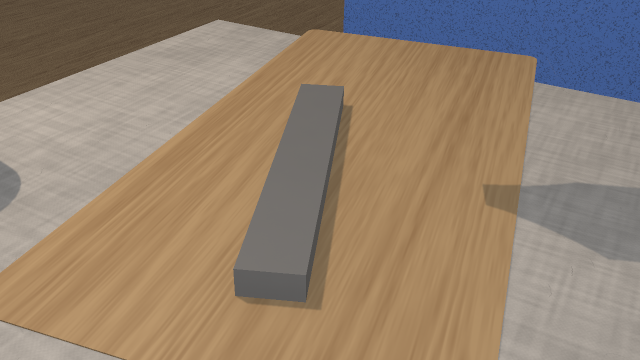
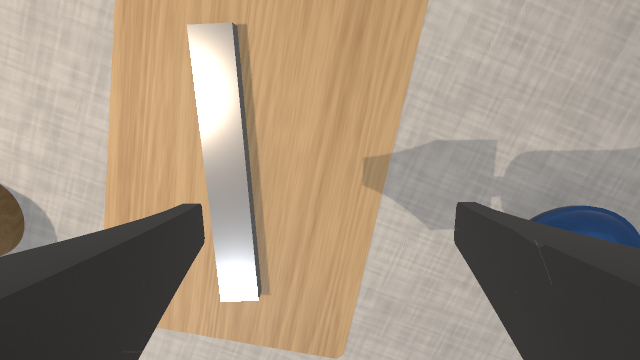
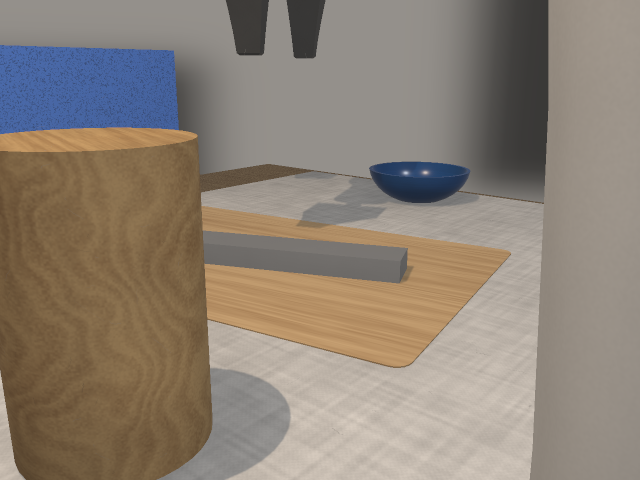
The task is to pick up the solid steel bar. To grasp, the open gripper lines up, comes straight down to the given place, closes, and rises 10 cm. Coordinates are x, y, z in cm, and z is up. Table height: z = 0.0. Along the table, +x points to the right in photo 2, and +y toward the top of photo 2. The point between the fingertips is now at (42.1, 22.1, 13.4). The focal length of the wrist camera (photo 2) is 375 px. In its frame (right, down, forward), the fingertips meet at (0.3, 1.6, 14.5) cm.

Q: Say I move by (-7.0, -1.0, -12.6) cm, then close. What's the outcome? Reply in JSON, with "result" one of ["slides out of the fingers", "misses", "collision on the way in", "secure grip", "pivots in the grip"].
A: {"result": "secure grip"}

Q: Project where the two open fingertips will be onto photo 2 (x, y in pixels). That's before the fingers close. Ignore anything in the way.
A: (163, 172) and (297, 171)

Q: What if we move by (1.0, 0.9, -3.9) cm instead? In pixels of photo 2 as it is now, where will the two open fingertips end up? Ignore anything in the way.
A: (248, 176) and (451, 174)

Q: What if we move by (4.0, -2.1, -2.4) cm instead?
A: (310, 248) and (522, 248)

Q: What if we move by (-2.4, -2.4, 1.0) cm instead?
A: (135, 291) and (392, 291)

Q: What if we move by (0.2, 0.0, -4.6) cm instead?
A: (235, 190) and (428, 189)

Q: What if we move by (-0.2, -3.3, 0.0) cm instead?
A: (204, 299) and (442, 299)

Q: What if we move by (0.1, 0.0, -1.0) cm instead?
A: (213, 213) and (449, 212)

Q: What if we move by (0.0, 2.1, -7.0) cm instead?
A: (241, 141) and (416, 139)
